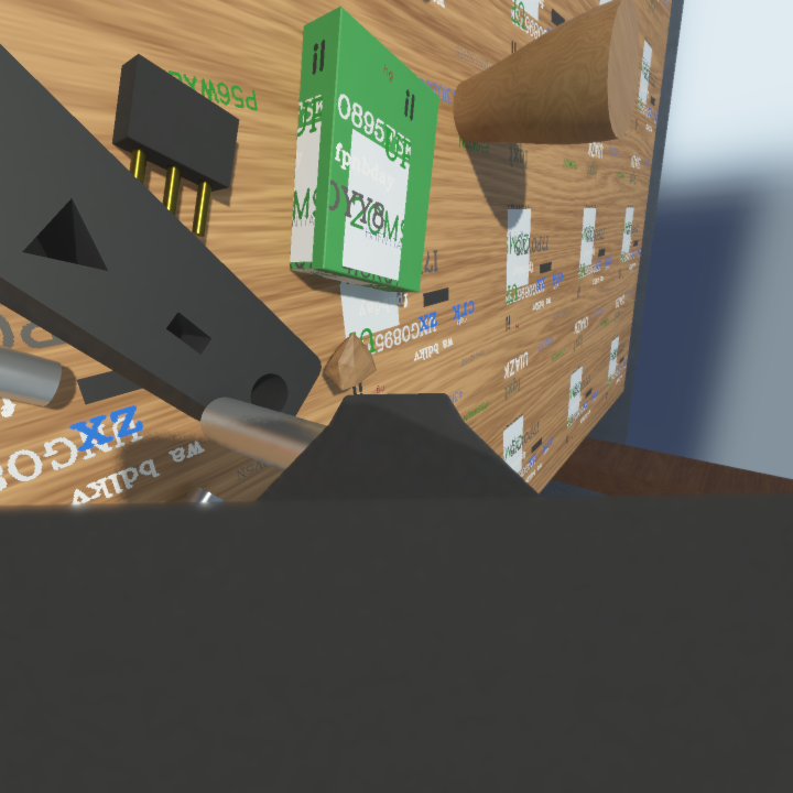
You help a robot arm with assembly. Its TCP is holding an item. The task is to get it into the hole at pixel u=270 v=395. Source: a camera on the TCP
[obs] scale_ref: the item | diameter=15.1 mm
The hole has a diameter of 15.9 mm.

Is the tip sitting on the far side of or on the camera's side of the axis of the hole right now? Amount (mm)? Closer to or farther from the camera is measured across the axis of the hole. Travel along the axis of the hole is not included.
17.6 mm to the camera's side

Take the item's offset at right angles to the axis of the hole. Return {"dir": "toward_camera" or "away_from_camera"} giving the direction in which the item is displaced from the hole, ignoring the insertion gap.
{"dir": "toward_camera"}

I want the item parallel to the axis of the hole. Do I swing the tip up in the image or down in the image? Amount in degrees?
0°

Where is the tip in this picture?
(223, 420)

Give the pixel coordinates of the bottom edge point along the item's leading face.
(215, 443)

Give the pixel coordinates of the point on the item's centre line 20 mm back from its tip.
(261, 433)

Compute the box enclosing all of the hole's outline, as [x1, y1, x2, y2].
[250, 373, 287, 416]

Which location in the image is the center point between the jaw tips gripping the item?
(397, 475)

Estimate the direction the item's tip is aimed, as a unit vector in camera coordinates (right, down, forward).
[-0.78, -0.17, 0.60]

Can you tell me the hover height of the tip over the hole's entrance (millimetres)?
4.6

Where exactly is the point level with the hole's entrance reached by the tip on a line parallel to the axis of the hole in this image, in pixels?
(215, 417)
